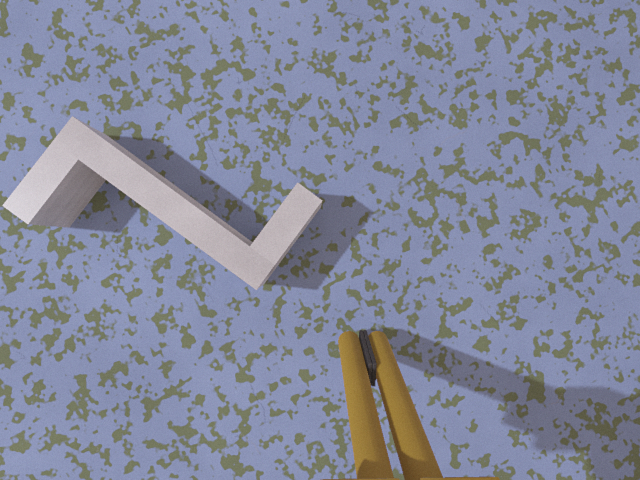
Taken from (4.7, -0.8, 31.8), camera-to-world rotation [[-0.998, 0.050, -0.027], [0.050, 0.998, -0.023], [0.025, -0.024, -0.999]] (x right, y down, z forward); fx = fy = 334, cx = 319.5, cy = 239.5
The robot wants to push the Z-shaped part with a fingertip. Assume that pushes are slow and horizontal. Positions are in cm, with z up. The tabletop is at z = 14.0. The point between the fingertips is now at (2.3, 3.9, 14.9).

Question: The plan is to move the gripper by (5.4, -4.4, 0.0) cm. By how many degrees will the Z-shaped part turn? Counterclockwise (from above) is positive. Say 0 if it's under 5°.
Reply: 0

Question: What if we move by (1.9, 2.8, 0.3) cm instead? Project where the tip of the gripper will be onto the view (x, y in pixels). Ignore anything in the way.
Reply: (327, 401)

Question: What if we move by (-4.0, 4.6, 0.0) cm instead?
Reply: (446, 427)

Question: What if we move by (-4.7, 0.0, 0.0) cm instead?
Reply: (454, 334)

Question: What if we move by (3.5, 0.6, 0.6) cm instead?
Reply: (293, 360)

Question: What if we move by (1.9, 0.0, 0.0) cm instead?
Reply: (325, 341)
